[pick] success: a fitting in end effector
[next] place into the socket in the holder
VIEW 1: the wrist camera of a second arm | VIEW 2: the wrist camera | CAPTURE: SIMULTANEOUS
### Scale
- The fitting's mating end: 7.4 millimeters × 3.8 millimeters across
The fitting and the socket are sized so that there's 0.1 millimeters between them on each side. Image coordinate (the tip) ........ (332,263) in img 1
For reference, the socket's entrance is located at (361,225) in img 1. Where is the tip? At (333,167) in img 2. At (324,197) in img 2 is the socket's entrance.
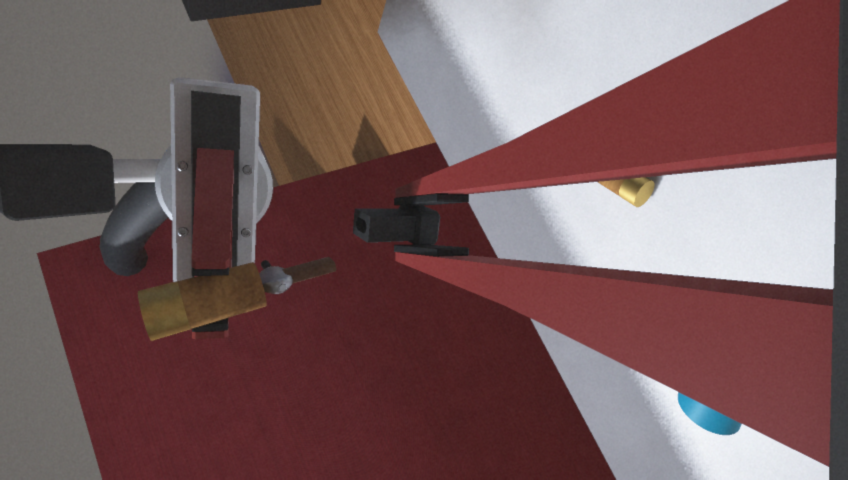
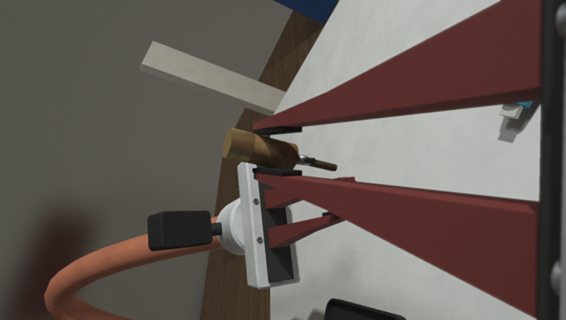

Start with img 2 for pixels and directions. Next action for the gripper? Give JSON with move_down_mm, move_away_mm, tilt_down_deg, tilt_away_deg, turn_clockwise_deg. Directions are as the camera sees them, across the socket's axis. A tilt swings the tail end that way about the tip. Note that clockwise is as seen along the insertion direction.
{"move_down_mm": 15.9, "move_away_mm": 16.6, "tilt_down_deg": 13, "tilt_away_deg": 2, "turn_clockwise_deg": -2}
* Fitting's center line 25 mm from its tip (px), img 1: (256,284)
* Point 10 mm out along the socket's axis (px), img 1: (329,225)
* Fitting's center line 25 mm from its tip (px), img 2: (289,157)
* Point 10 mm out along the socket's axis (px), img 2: (308,198)
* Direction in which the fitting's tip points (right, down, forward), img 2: [0.91, 0.21, 0.35]
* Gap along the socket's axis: 2.1 mm
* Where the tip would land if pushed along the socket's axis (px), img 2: (337,167)
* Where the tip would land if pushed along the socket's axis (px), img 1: (338,263)
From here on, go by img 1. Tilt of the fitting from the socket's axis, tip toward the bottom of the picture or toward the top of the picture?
Up
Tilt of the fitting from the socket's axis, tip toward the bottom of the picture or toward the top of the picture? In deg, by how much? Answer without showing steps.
12° up
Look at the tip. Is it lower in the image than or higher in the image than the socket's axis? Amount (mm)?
11.8 mm lower
